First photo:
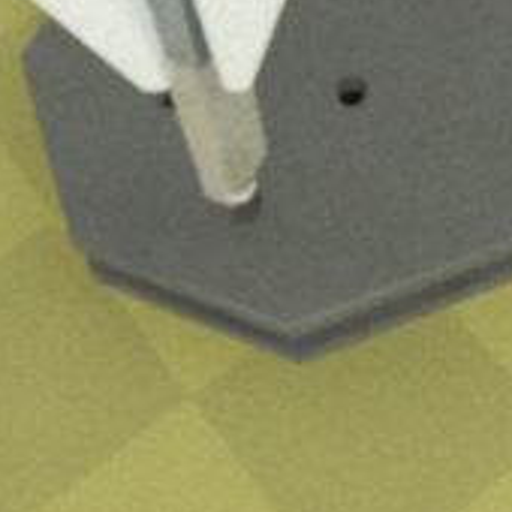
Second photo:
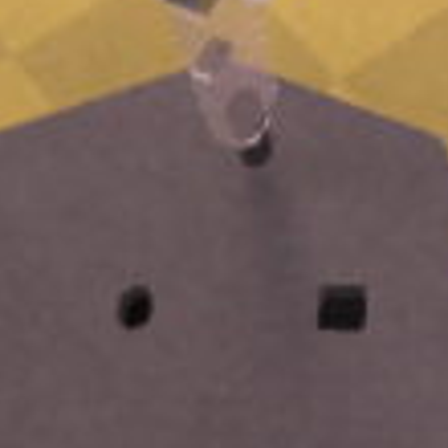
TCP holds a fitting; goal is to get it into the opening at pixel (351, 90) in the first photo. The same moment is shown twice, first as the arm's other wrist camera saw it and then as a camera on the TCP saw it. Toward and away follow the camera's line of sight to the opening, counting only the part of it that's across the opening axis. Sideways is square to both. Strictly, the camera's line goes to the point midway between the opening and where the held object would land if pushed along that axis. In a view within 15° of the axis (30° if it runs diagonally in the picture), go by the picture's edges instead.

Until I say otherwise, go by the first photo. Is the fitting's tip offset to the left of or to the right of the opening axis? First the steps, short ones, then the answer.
Tip at [247, 210], opening at [351, 90]
Gap along the axis ≈ 2.0 mm
Pushed straight in, it lands at [249, 215]
Its miss has a component of 124.8 px to the left
Scale that way ≈ 6.1 px/mm
Offset = 124.8 / 6.1 = 20.5 mm
So: left
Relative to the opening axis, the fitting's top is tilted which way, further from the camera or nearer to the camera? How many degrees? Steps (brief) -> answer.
If it were straight, the fitting would be seen about 29° from end-on
It's seen about 29° from end-on
Its top leans 29 - 29 = 0°
So: 0 degrees
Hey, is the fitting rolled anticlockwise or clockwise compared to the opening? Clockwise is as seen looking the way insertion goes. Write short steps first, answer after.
Across its tip, its midline runs from [235, 205] to [258, 214]
Matched to the opening, that would run from [234, 210] to [260, 210]
So it's rolled about 24° clockwise
So: clockwise
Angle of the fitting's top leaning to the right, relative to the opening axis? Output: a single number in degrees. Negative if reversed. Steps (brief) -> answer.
Tip at [247, 210]
50 mm back along its center line: [193, 15]
If it were straight, that would be at [188, 20]
The difference has a component of 5.2 px to the right
At about 8.44 px/mm, that's 5.2 / 8.44 = 0.6 mm
Its top leans asin(0.6 / 50) = 1° that way, so its tip points to the left
So: 1
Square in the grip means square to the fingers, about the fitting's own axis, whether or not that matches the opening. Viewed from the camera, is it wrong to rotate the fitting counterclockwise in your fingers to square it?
No
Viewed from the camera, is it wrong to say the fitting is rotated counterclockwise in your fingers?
Yes
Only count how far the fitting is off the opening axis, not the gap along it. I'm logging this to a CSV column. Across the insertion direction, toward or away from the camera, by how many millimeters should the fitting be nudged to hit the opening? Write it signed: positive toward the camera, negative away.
-19.6
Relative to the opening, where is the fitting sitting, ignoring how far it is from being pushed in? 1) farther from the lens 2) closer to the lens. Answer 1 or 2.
2
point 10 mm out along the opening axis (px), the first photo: [347, 57]
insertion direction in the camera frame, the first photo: [0.01, 0.52, 0.85]
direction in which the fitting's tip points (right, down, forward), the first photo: [0.00, 0.53, 0.85]
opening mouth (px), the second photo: [135, 307]
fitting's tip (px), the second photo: [257, 152]
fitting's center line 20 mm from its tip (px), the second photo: [237, 87]
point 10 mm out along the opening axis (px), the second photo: [119, 281]
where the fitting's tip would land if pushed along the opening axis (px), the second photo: [259, 158]
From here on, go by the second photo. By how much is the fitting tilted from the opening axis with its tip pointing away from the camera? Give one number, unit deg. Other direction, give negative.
0
